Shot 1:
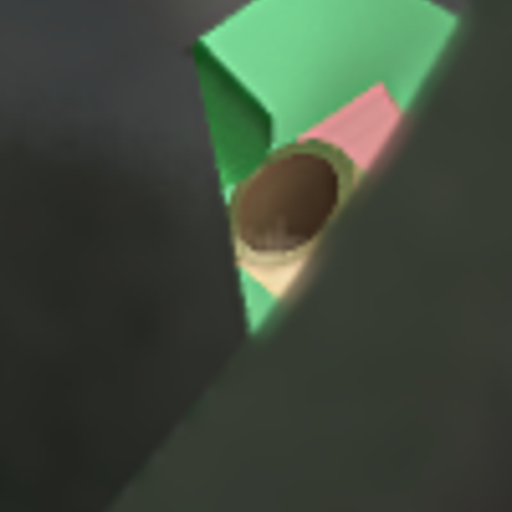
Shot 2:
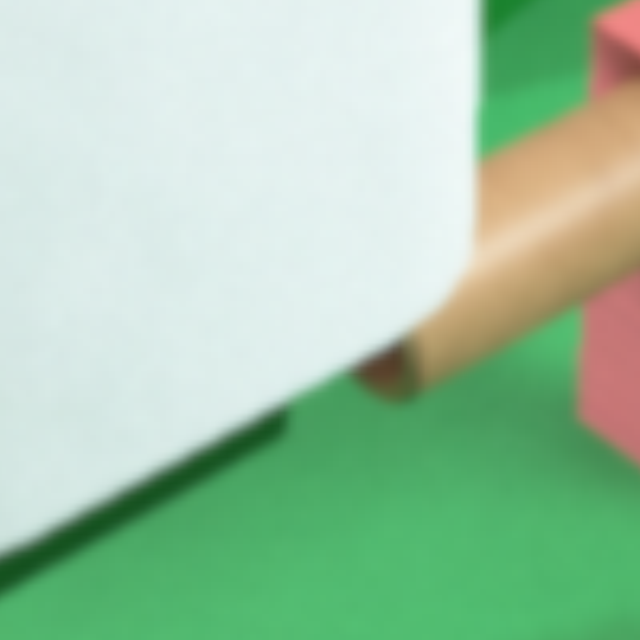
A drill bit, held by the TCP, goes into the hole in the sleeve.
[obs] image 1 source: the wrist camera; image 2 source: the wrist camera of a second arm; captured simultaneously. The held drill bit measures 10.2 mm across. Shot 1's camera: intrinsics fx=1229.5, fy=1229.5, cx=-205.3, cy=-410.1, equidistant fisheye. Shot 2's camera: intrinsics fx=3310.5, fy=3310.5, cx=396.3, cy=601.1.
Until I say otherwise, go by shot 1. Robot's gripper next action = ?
It's lined up and straight, so push it straight in.

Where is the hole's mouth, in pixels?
[287, 203]

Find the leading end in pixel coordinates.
[234, 149]

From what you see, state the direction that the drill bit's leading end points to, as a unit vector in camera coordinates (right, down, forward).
[0.67, 0.71, 0.23]

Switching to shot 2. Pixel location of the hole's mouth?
[361, 325]

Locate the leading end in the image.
[261, 385]

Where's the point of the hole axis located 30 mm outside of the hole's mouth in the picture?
[91, 475]

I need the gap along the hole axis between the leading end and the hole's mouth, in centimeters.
1.15

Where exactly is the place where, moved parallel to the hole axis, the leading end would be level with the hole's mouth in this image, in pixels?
[361, 329]

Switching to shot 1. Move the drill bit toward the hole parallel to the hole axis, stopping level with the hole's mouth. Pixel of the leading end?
[286, 199]
